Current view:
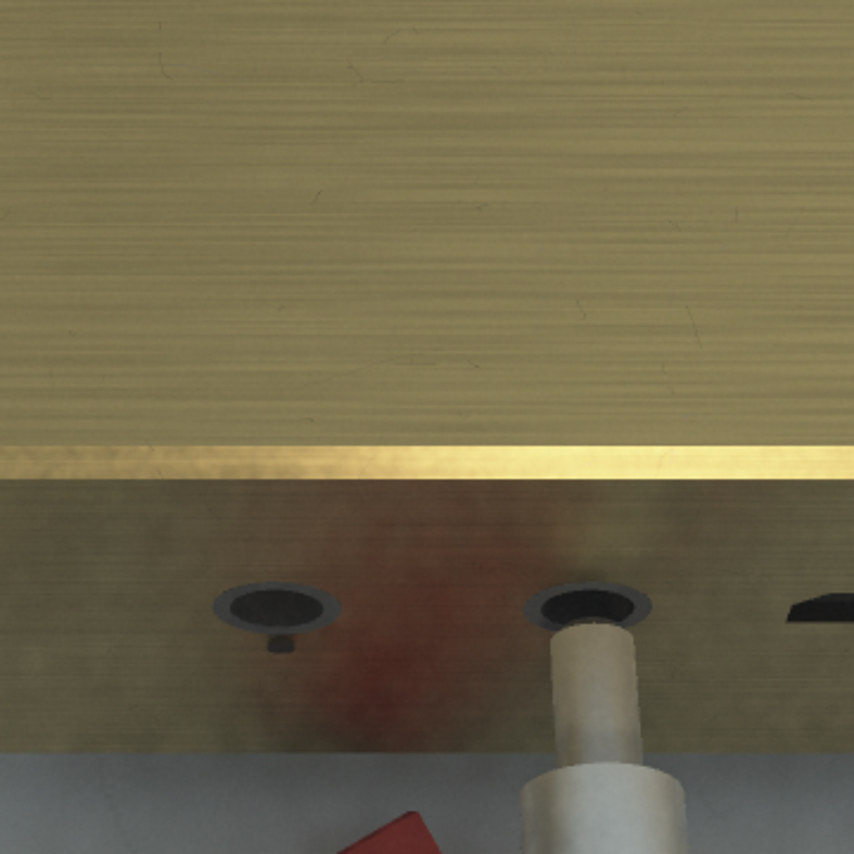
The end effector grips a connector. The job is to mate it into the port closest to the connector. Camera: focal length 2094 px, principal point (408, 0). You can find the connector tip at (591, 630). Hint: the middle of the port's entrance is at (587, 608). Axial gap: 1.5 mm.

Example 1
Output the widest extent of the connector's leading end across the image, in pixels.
58

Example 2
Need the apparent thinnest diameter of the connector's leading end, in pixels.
26

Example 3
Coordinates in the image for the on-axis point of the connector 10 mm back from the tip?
(600, 779)

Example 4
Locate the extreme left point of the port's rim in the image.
(540, 609)

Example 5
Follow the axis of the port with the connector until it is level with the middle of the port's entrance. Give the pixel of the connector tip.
(589, 608)
